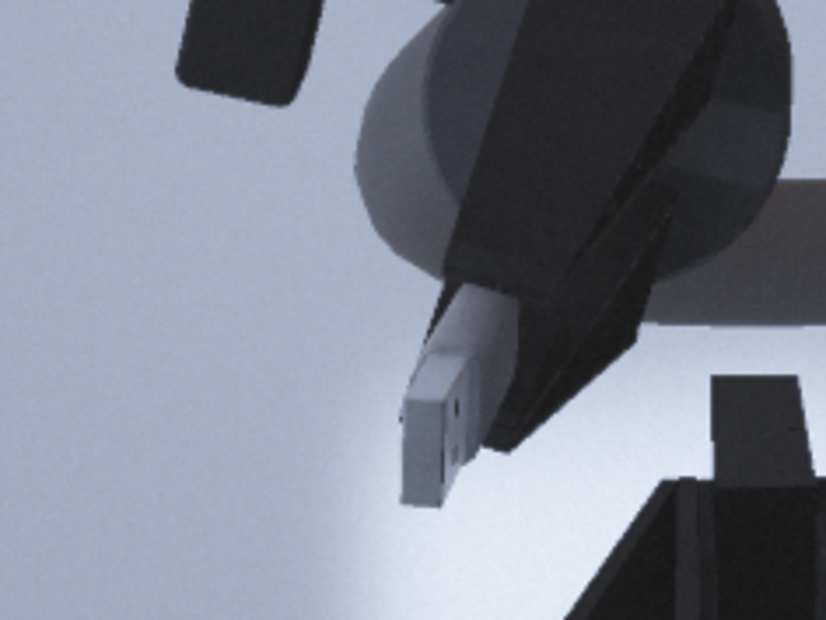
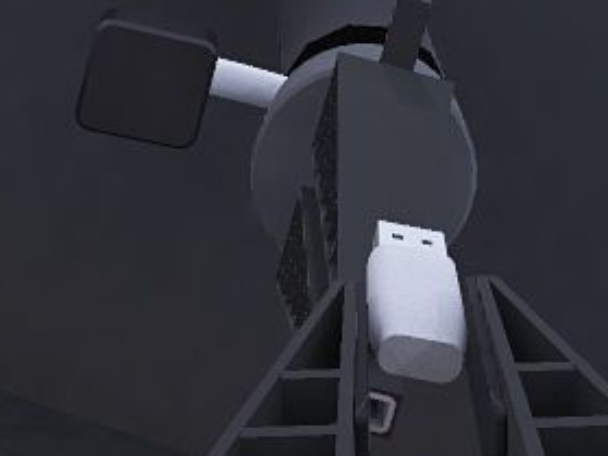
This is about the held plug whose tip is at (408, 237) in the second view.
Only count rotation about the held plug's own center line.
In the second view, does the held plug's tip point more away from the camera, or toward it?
Away
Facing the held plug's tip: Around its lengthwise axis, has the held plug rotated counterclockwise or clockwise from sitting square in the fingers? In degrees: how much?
13 degrees counterclockwise
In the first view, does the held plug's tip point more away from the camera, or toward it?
Toward
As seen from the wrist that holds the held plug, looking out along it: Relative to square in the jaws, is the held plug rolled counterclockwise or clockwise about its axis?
Clockwise
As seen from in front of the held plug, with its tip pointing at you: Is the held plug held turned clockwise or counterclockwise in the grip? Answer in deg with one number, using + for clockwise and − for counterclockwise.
-13
